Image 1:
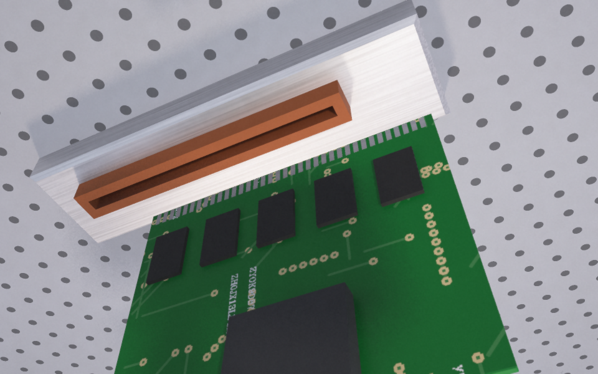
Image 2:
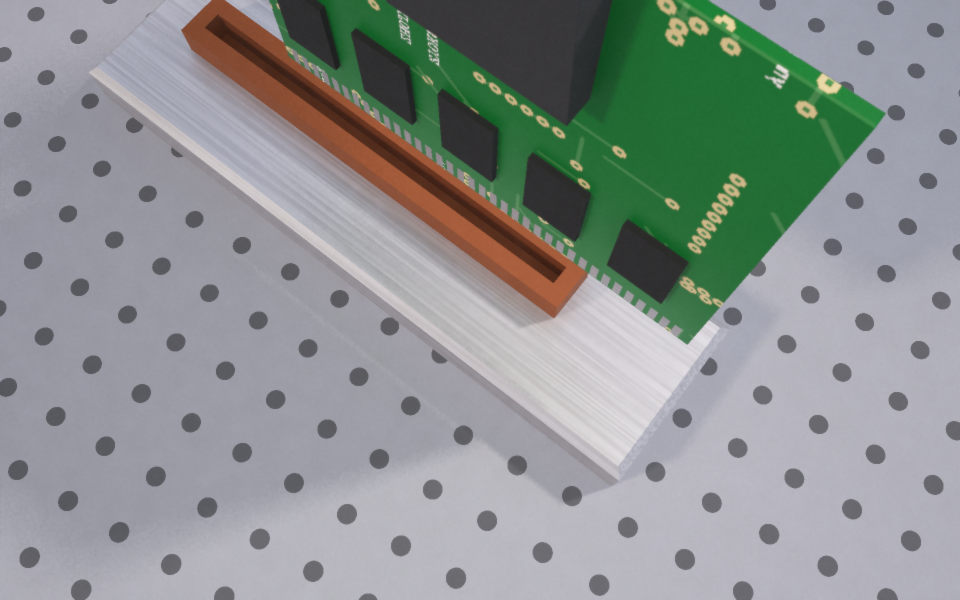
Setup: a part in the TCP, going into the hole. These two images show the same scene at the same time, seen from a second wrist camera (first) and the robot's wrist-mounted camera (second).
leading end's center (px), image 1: [283, 170]
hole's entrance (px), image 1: [205, 161]
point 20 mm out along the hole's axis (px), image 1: [196, 212]
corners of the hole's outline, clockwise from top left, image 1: [88, 201], [332, 105], [337, 115], [95, 209]
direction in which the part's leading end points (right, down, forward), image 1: [-0.02, -0.66, 0.75]
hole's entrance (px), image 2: [377, 142]
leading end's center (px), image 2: [481, 190]
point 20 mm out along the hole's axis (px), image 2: [363, 79]
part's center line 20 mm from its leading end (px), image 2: [481, 124]
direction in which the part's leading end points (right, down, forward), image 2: [0.00, 0.30, 0.95]
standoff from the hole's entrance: 14.5 mm
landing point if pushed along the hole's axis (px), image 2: [481, 227]
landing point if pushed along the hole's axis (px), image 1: [284, 135]
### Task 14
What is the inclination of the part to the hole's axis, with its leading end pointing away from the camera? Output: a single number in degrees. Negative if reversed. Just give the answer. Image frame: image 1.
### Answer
0
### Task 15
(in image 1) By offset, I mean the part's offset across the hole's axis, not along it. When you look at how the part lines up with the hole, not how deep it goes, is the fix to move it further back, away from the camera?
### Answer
Yes
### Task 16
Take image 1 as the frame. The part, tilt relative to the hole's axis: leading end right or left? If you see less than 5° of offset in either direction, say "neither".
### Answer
neither
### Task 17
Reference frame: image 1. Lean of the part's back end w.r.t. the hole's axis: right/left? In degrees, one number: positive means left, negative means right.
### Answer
0
